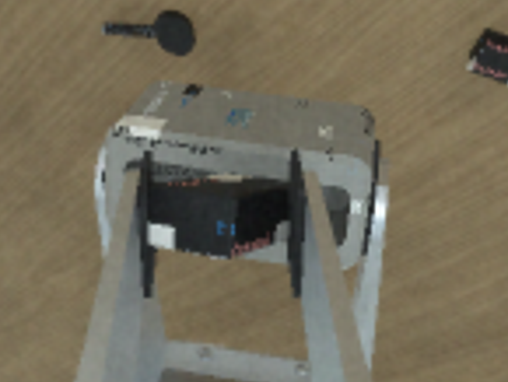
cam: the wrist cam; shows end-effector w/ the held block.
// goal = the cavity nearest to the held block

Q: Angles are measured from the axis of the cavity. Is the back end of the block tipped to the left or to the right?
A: left
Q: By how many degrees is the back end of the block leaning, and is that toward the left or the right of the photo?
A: 20°, toward the left.
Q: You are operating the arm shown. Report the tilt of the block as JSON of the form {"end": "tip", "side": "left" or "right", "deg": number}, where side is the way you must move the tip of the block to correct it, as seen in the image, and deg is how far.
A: {"end": "tip", "side": "left", "deg": 20}
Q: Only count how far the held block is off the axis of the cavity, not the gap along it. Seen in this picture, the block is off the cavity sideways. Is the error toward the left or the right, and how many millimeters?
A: Toward the left, 7 mm
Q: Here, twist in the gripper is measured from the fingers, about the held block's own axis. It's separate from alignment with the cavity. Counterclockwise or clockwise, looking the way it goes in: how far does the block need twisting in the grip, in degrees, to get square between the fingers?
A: counterclockwise, 6 degrees
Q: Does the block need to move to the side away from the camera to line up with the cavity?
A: Yes
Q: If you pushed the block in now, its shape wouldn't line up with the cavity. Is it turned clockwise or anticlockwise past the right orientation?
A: It's turned anticlockwise past it.
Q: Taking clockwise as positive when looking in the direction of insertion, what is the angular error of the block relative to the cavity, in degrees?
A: -6°
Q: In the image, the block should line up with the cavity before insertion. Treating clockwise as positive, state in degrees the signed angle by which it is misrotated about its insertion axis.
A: -6°
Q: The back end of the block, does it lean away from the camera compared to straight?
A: No
